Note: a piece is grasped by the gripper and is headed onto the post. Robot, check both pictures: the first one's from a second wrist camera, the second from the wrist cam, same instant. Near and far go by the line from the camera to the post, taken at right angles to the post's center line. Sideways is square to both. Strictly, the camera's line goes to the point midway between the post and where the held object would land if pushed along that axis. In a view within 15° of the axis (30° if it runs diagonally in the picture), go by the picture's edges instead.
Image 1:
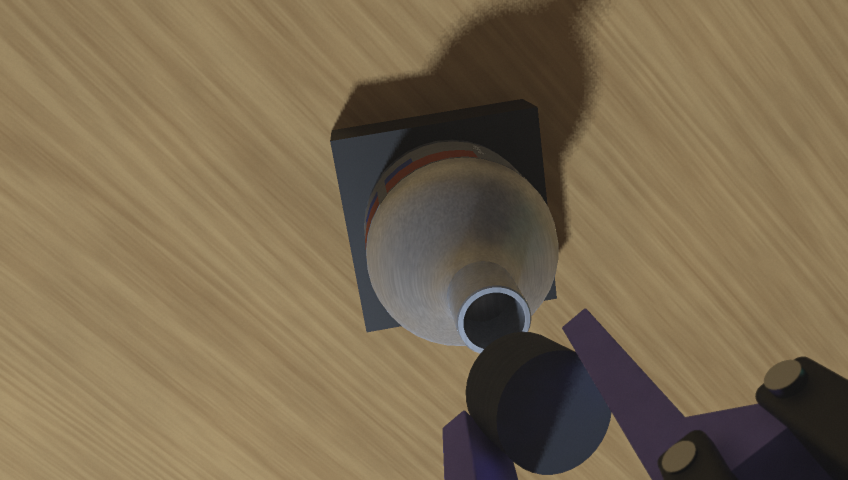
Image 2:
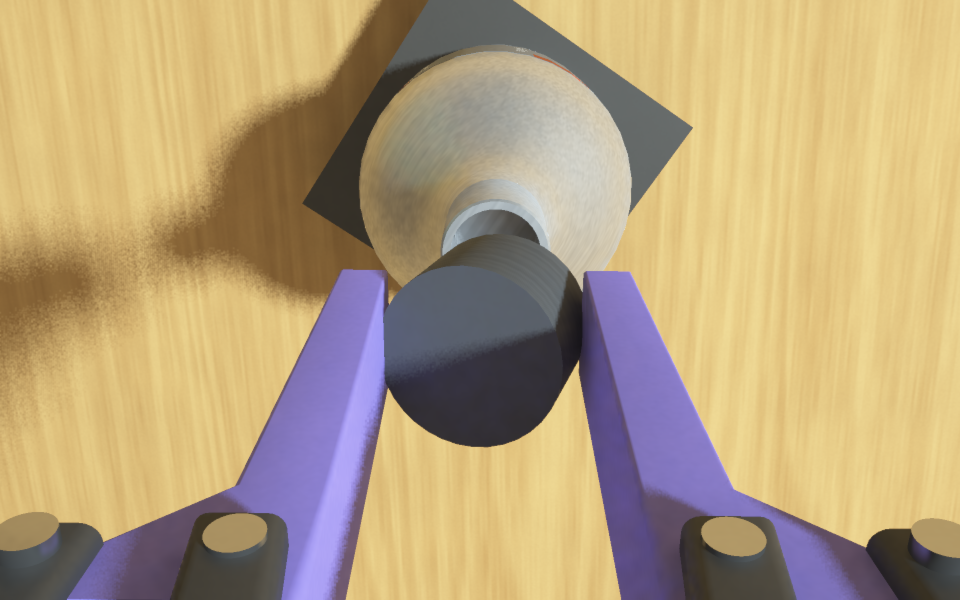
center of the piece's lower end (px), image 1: (518, 387)
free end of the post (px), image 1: (494, 321)
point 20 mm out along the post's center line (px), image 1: (510, 357)
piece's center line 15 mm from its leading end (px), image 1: (552, 410)
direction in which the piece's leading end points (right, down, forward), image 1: [-0.29, -0.10, 0.95]
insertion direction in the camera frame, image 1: [-0.10, -0.30, 0.95]
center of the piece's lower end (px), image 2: (503, 317)
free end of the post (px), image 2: (495, 253)
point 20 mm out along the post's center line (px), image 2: (495, 288)
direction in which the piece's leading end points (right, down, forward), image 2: [0.29, -0.30, 0.91]
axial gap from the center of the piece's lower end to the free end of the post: 32.8 mm
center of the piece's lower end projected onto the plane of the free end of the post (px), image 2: (501, 255)
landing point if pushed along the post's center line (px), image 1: (490, 323)
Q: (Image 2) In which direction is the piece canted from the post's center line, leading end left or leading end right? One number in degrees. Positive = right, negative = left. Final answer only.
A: 16
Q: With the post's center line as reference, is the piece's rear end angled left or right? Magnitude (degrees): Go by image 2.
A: left, 16°
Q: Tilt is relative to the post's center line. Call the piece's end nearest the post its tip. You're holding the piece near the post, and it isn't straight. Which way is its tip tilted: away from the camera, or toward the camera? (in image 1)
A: away
